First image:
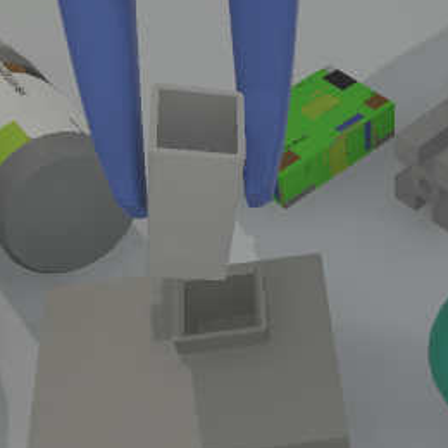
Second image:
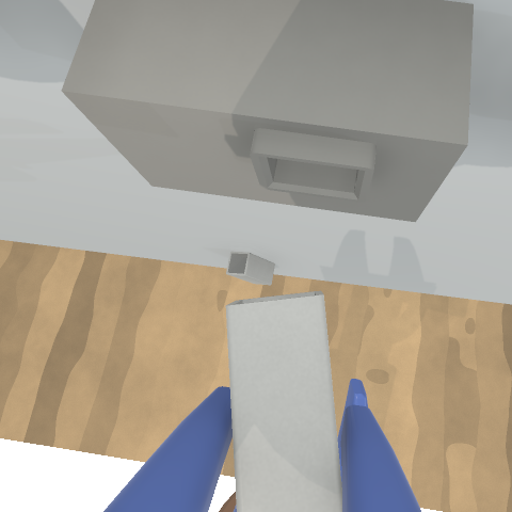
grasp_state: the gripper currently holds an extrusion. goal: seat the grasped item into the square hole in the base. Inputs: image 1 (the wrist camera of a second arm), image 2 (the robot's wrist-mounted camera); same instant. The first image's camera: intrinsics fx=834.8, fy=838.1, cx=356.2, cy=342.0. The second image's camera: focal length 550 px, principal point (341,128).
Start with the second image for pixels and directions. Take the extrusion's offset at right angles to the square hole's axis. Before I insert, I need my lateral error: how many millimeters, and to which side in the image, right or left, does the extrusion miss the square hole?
4 mm, left
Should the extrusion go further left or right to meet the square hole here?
right
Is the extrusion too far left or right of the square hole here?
left
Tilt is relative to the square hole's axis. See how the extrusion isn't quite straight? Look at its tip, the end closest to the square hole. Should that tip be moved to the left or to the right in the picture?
Right
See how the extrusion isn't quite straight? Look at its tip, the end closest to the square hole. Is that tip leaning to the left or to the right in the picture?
Left
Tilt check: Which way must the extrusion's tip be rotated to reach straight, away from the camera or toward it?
The tip must be rotated 8° away from the camera.
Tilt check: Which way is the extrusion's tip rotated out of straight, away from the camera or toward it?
The tip is rotated 8° toward the camera.
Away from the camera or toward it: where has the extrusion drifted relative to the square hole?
Away from it
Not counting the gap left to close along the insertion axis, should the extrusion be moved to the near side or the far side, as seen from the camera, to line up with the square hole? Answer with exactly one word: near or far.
near
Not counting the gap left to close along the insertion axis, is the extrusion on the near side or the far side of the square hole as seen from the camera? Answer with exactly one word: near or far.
far
